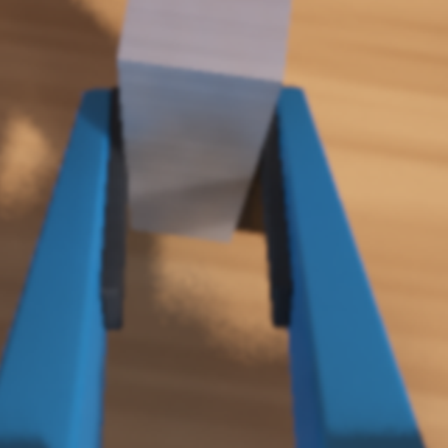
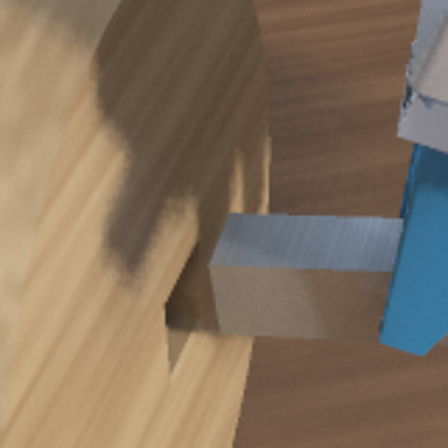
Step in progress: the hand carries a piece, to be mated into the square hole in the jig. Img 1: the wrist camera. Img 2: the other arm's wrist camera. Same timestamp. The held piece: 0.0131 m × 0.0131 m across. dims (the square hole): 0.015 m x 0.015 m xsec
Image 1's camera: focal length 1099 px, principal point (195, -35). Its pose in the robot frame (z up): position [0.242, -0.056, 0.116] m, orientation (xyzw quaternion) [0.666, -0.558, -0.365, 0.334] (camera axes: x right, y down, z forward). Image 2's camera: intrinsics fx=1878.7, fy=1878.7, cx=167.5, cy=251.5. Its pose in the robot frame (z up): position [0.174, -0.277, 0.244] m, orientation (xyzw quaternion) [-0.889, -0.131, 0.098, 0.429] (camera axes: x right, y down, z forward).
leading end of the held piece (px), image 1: (187, 187)
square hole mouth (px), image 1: (225, 173)
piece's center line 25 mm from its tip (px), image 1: (193, 134)
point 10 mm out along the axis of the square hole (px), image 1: (235, 148)
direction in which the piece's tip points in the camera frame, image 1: [-0.04, 0.42, 0.90]
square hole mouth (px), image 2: (184, 313)
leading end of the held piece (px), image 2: (225, 273)
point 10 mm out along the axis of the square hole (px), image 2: (247, 323)
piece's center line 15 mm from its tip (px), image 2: (321, 277)
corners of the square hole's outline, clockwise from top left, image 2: (197, 245), (201, 320), (171, 381), (165, 305)
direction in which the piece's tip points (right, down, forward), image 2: [-0.95, -0.03, 0.30]
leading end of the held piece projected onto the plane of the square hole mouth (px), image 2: (193, 268)
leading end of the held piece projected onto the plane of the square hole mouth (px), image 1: (183, 199)
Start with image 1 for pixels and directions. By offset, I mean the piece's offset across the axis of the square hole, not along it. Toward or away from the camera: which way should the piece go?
Away from the camera
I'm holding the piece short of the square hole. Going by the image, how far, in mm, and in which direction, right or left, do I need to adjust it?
4.3 mm, right
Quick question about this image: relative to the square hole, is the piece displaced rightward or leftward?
It's displaced leftward.
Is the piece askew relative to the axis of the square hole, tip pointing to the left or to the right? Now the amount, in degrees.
right, 2.4°
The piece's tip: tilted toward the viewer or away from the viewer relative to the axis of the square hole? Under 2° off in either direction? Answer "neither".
away
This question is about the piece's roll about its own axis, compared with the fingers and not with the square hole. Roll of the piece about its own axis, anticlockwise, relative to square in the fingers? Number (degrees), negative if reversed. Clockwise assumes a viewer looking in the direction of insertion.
-8.4
